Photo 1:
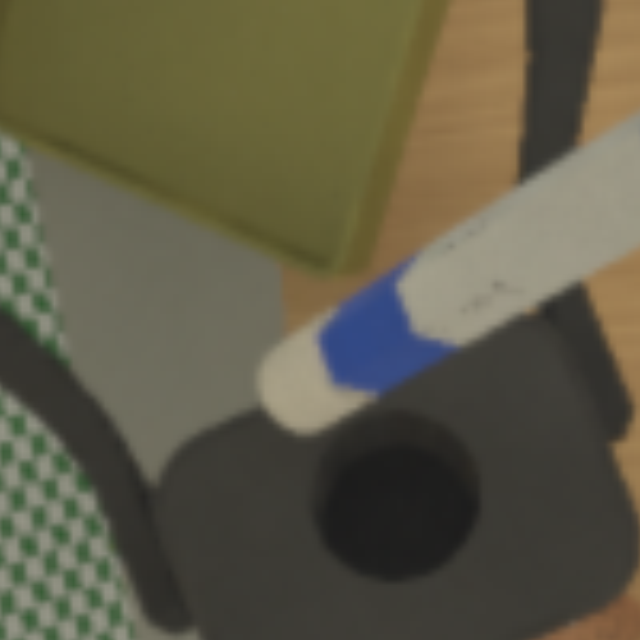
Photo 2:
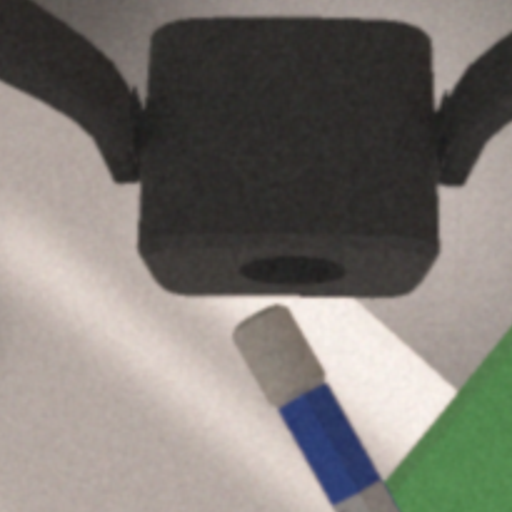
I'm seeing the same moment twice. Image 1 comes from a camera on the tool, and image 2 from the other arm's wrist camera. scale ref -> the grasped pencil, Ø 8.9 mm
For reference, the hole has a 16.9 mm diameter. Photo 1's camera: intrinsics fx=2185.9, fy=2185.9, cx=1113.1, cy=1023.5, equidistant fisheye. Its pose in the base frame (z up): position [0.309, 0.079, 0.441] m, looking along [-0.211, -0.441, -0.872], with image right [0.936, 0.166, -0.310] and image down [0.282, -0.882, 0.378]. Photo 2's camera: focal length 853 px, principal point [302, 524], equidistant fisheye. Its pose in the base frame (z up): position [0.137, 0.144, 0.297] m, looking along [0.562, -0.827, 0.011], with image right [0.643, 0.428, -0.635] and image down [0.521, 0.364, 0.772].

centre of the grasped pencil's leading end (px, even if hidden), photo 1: [297, 388]
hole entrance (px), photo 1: [395, 495]
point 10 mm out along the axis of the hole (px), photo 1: [394, 486]
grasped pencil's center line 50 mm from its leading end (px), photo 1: [587, 209]
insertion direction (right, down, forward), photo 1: [-0.31, -0.14, 0.94]
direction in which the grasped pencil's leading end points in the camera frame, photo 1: [-0.72, 0.04, 0.69]
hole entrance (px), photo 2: [293, 271]
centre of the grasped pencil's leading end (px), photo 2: [256, 316]
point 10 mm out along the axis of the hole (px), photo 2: [292, 334]
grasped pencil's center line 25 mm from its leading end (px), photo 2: [345, 473]
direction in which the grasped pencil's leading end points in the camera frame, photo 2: [-0.49, -0.87, -0.08]
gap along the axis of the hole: 10 mm
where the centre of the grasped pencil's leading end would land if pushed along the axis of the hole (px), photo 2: [257, 248]
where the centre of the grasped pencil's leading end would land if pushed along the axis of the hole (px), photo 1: [302, 402]

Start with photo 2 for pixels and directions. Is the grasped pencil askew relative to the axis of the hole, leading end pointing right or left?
left

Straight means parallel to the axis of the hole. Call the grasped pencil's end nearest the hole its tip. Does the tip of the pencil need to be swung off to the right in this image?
Yes.

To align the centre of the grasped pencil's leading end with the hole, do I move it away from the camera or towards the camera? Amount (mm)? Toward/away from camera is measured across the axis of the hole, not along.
away, 12 mm

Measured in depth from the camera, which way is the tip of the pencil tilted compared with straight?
Toward the camera

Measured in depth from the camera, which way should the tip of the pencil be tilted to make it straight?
Away from the camera
